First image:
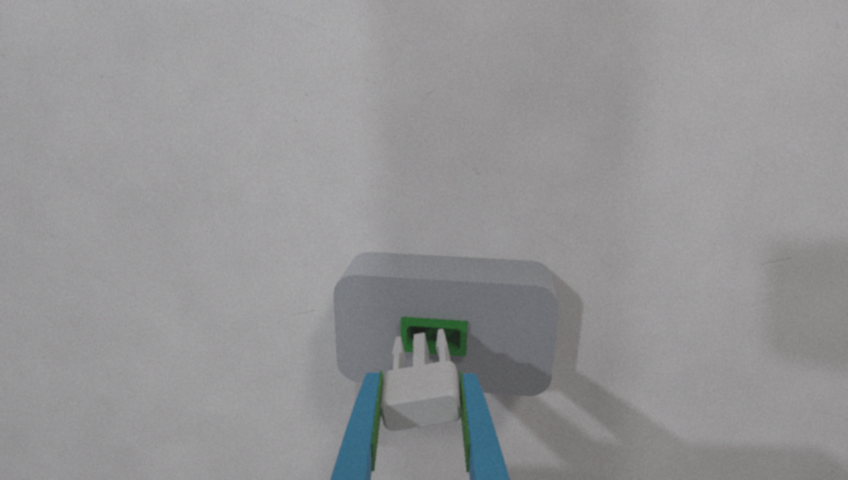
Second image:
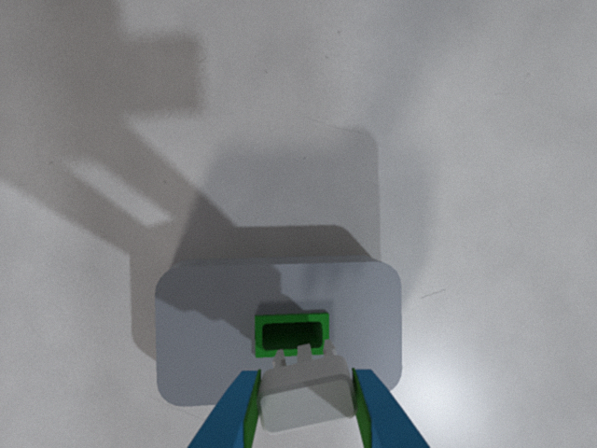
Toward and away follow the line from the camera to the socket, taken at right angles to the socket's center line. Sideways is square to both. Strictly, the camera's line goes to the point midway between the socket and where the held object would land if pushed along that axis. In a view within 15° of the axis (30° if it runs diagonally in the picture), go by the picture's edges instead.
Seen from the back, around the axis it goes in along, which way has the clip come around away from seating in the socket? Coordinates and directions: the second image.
Counterclockwise
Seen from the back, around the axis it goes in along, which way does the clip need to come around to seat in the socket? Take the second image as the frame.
Clockwise
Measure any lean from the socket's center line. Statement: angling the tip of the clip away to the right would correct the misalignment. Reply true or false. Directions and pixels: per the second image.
false
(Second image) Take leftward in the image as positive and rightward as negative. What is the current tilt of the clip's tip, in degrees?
-7°
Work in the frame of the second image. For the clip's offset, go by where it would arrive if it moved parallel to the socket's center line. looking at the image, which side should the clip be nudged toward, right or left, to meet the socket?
left
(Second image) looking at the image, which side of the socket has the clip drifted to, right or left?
right
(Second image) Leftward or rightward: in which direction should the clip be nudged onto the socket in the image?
Leftward
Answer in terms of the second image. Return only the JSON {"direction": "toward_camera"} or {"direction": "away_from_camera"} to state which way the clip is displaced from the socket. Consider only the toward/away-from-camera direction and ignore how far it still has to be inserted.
{"direction": "away_from_camera"}
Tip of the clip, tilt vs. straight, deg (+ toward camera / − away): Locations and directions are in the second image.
-3°
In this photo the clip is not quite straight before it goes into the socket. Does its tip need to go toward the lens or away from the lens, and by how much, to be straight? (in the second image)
Toward the lens, 3°
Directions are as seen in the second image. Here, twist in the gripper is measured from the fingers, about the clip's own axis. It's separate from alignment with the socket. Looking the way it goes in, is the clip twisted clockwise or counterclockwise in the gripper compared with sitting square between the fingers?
It's twisted counterclockwise in the gripper.
